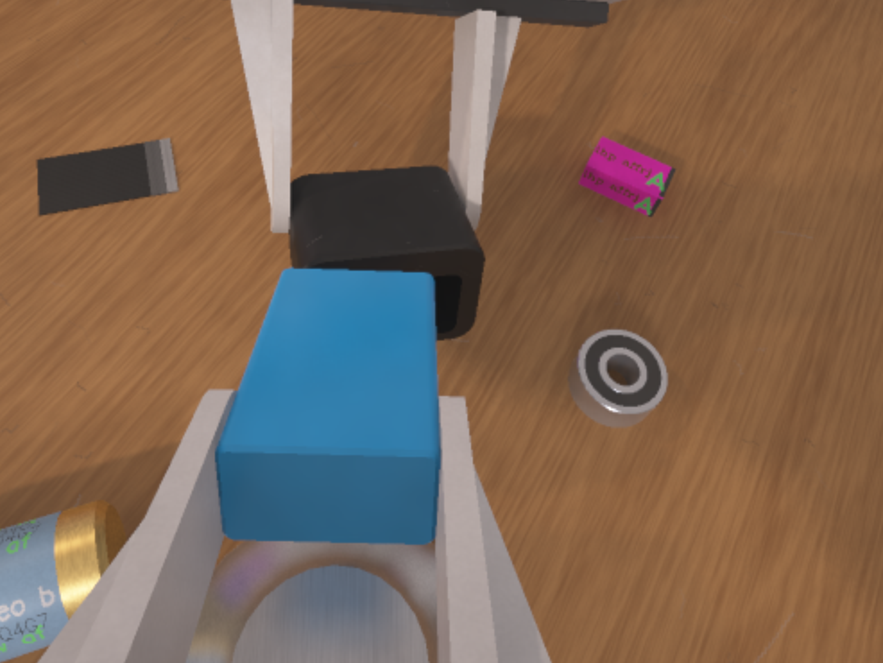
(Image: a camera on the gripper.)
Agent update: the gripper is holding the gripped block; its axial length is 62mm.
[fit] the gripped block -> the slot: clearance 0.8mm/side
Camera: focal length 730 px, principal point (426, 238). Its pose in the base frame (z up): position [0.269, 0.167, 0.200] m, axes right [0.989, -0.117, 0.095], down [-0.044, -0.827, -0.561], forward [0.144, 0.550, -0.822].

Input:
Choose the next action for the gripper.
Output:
Swing the gripped block's rear end 10.2 deg right and 16.9 deg away from the camera, pivoting on its leading end. Shift the gripped block 8.1 mm right and 17.2 mm away from the camera. Then guide it straight in.
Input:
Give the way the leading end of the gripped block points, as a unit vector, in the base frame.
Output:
[0.14, 0.85, -0.51]
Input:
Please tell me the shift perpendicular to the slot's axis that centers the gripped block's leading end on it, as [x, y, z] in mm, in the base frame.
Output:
[11.2, -3.4, -15.0]
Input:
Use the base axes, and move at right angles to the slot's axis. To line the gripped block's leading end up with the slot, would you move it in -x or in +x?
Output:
+x
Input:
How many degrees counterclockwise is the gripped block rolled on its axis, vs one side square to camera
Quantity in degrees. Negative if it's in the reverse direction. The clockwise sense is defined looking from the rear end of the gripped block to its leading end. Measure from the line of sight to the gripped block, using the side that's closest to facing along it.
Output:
7.4
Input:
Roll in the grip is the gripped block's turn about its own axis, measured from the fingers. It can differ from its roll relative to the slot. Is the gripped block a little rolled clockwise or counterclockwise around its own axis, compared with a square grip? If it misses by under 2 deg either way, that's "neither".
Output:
neither
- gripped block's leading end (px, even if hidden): (357, 306)
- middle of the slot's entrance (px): (392, 311)
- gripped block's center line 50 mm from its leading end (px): (336, 448)
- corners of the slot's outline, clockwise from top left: (321, 288), (463, 273), (455, 331), (322, 347)
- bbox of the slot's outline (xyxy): [321, 273, 463, 347]
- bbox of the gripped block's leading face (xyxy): [284, 269, 430, 342]
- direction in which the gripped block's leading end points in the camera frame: [-0.01, -0.42, 0.91]
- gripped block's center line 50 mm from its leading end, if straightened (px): (400, 491)
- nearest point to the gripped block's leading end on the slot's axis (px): (401, 344)
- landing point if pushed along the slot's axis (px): (350, 273)
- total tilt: 19.7 deg
